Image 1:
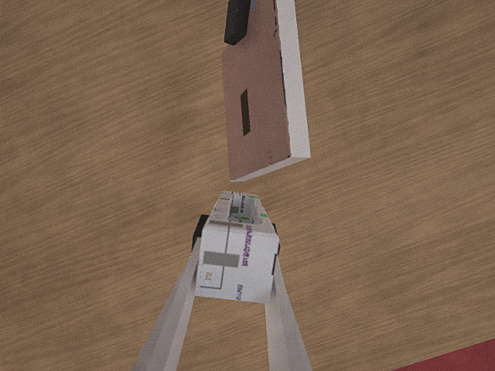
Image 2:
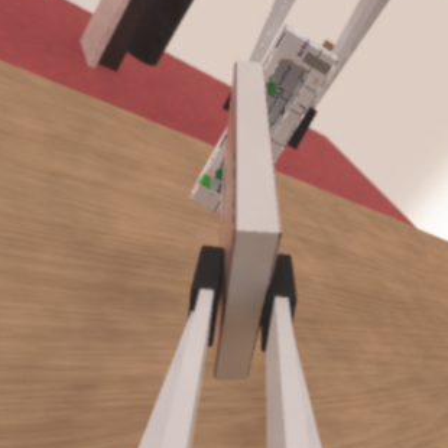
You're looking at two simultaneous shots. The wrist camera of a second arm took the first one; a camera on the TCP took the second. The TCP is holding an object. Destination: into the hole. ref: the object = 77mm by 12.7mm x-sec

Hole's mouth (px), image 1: (243, 204)
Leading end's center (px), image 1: (261, 172)
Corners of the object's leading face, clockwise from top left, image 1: (230, 181), (290, 157), (310, 157), (243, 181)
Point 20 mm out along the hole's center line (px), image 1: (247, 172)
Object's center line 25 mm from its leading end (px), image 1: (258, 131)
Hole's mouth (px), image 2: (256, 133)
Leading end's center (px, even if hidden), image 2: (240, 138)
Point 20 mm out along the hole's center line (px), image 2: (255, 145)
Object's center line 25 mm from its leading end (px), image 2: (240, 170)
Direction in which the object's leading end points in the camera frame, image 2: [-0.06, -0.65, 0.76]
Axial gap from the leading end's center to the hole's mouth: 21.0 mm
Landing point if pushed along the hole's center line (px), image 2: (242, 126)
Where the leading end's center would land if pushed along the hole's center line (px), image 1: (256, 206)
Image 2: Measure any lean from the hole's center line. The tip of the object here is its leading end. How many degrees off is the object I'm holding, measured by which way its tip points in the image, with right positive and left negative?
-6.4°
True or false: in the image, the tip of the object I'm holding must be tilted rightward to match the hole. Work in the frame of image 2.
True
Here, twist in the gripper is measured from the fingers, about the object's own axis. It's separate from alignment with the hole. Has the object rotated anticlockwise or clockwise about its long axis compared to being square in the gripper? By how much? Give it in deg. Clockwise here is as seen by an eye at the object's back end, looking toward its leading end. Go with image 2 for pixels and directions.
Clockwise, 0.5 deg
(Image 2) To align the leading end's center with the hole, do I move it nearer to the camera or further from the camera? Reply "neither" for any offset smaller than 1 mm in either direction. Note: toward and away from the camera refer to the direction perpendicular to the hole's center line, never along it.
Further
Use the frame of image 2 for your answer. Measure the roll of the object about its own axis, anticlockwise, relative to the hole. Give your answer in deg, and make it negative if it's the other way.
+22.3
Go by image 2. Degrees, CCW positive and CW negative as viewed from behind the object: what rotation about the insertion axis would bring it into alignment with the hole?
-22.3°
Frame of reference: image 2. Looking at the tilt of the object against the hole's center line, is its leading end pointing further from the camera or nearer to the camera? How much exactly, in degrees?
Nearer, 16.2 deg
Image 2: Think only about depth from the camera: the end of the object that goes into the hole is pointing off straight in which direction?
Toward the camera
